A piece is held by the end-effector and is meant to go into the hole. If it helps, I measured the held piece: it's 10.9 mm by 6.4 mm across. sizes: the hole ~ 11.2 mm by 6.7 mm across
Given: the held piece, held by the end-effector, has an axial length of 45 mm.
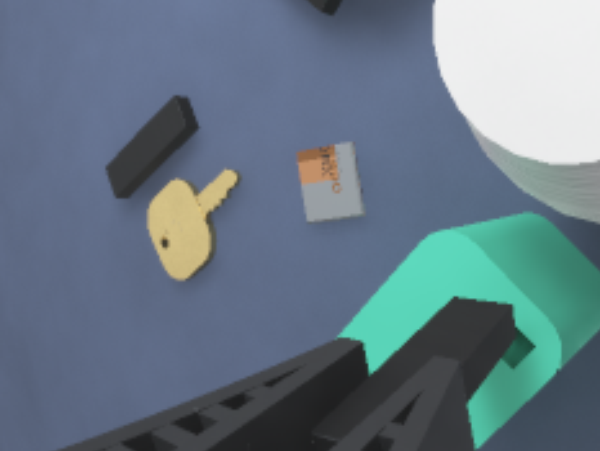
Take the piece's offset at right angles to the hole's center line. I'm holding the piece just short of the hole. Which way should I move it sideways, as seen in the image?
Right.
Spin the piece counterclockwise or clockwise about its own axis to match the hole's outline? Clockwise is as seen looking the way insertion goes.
clockwise
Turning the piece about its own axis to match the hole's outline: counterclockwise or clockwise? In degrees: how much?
clockwise, 42 deg
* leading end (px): [485, 316]
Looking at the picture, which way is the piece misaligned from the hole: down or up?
Up
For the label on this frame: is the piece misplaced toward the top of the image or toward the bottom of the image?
Top
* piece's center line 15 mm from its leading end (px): [450, 356]
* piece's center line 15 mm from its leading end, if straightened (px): [448, 336]
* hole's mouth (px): [502, 335]
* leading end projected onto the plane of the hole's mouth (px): [494, 311]
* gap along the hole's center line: 4.5 mm
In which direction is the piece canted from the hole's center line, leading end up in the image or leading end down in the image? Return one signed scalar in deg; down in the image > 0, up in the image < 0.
-13
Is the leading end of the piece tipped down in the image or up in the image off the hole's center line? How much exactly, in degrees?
up, 13 deg
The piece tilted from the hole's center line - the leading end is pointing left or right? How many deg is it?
0 deg
